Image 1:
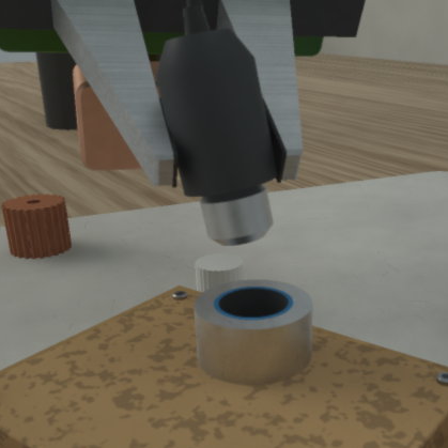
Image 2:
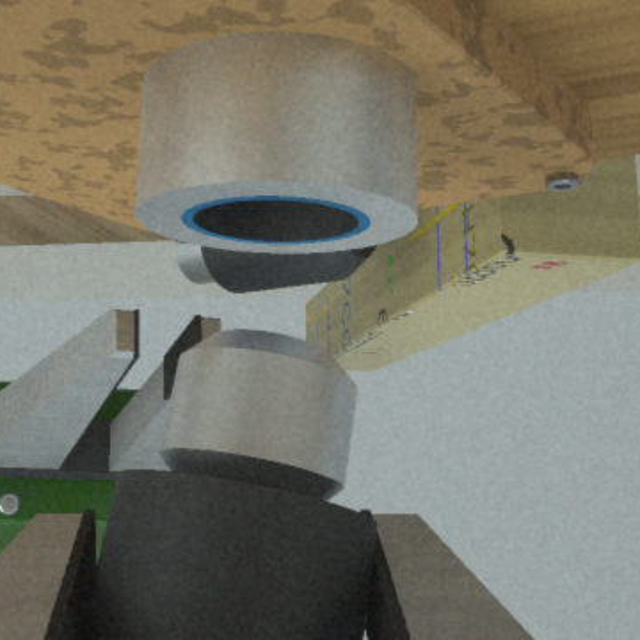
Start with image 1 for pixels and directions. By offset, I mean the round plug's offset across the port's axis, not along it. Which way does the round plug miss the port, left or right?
left
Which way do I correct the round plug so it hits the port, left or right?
right
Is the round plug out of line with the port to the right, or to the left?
left
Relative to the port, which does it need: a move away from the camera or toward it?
toward
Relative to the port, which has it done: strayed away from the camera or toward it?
away
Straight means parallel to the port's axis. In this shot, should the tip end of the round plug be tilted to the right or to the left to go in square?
It should be tilted to the left.
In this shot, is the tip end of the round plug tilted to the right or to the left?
It's tilted to the right.
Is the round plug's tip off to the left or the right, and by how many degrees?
The right, 10°
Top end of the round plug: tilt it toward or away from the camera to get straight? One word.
toward
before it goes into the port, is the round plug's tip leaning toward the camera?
yes
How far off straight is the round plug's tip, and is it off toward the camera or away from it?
5°, toward the camera
